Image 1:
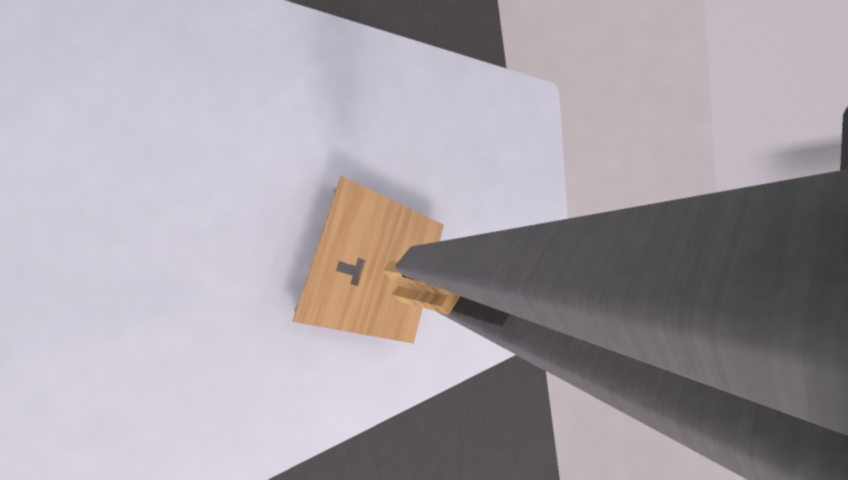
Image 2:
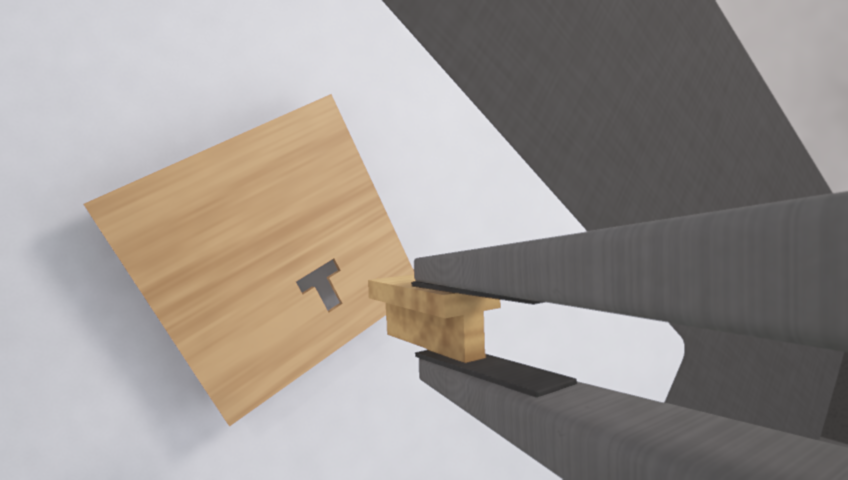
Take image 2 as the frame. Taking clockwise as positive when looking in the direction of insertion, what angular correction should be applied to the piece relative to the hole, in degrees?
-25°
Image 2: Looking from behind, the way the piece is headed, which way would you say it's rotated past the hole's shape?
Clockwise.
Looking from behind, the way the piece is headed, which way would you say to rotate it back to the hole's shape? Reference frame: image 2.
Counterclockwise.
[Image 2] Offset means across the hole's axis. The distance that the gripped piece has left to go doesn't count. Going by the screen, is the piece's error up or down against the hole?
The error is up on the screen.
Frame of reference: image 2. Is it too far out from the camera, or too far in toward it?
Too far in toward the camera, 1 mm.
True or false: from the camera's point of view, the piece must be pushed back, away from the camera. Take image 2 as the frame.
True
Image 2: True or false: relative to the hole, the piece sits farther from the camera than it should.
False
